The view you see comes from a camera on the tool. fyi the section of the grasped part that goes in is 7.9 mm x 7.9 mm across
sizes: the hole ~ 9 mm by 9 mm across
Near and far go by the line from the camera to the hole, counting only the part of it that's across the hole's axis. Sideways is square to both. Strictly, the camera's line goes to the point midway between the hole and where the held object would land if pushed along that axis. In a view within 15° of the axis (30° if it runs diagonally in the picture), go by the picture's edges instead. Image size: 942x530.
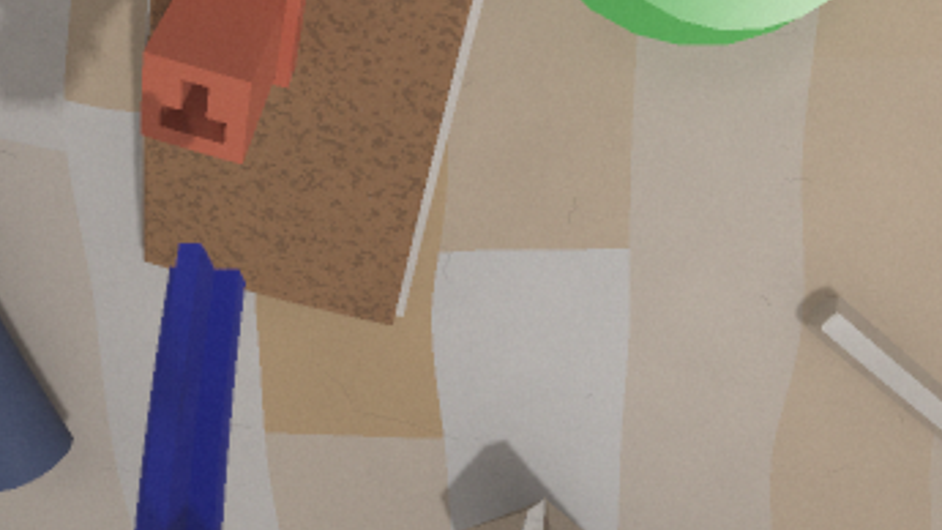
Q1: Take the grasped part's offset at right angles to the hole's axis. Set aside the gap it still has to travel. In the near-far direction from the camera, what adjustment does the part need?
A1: Move it farther from the camera.
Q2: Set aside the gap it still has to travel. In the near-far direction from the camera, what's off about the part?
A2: It's too near the camera.
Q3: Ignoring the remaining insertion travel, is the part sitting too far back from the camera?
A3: No.
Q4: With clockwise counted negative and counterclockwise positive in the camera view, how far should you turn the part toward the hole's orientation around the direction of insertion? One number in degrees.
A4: -16°
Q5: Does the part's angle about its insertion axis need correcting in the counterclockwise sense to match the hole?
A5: No.
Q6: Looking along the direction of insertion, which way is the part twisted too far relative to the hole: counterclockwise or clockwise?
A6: counterclockwise
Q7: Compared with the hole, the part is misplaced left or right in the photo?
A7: Right
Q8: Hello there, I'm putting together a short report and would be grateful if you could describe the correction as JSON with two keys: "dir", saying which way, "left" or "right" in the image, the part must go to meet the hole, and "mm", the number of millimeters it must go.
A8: {"dir": "left", "mm": 7.4}
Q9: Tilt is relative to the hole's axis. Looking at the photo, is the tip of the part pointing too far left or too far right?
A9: It's pointing too far left.
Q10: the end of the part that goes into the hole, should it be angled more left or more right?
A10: right
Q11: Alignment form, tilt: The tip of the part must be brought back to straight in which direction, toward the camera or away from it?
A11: The tip must be brought back 10° away from the camera.
